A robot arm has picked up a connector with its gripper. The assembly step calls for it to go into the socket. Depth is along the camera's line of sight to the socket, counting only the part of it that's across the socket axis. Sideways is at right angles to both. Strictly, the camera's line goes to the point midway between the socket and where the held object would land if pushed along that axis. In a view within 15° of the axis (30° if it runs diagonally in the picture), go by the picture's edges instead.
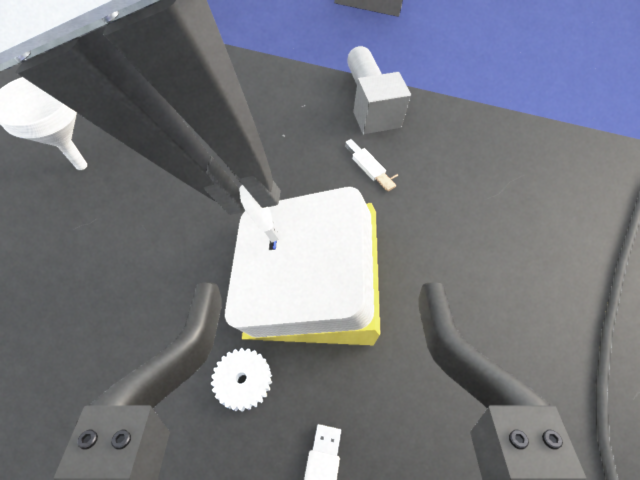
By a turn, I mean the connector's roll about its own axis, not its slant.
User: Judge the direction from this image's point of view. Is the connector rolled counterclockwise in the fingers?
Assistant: Yes

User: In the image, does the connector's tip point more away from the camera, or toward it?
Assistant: Away

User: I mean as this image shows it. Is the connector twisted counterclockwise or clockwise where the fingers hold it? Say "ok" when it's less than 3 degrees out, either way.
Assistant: Counterclockwise
